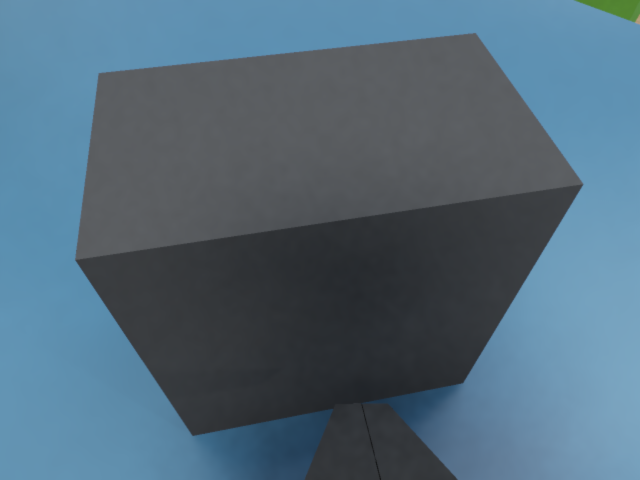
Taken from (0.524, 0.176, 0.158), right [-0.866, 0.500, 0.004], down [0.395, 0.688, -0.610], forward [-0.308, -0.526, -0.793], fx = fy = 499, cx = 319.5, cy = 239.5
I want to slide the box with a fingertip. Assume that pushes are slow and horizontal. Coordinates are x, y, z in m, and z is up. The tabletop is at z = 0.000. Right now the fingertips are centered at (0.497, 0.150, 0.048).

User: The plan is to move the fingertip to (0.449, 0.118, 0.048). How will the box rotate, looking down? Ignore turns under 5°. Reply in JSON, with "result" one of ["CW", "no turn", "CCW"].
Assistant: {"result": "CCW"}

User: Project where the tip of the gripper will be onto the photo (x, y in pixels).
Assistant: (441, 231)

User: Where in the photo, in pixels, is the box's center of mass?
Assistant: (316, 258)
